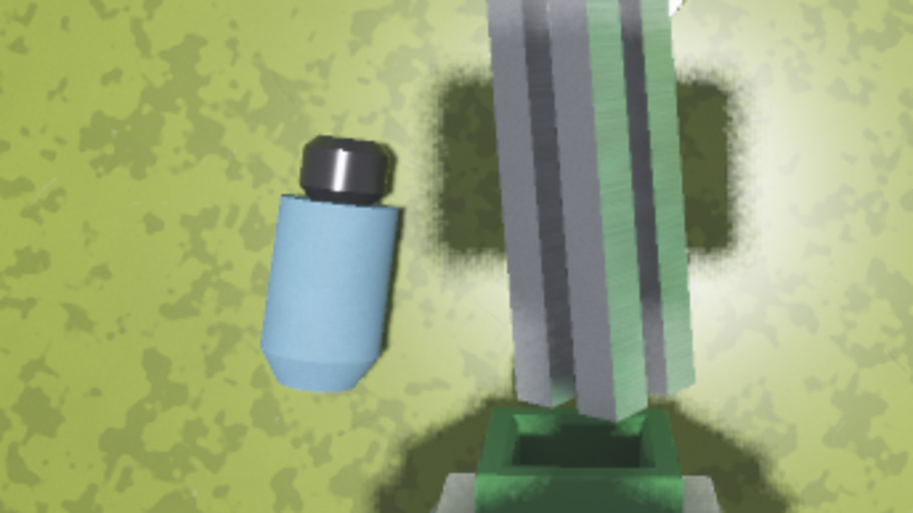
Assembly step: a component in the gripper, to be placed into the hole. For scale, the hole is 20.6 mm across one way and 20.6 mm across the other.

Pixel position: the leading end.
(607, 391)

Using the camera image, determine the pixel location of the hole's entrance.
(579, 439)

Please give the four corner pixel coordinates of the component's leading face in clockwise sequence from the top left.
(517, 399), (598, 365), (695, 382), (616, 422)

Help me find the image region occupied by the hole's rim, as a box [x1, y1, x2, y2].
[510, 416, 647, 465]

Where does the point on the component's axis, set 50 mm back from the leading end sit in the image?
(583, 74)

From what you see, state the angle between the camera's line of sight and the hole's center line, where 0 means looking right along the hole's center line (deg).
70°

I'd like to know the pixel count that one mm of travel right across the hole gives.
6.3

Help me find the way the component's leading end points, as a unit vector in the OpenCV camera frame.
[0.07, 1.00, 0.06]

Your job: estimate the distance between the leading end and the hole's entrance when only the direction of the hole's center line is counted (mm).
8.4 mm

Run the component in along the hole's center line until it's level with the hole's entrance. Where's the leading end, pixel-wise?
(606, 443)

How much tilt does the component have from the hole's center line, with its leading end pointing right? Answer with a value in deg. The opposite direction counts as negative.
5

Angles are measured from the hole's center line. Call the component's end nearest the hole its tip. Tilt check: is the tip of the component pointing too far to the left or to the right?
right

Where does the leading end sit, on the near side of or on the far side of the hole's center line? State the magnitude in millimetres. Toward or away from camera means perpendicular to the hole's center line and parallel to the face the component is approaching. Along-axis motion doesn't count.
near side, 1.6 mm
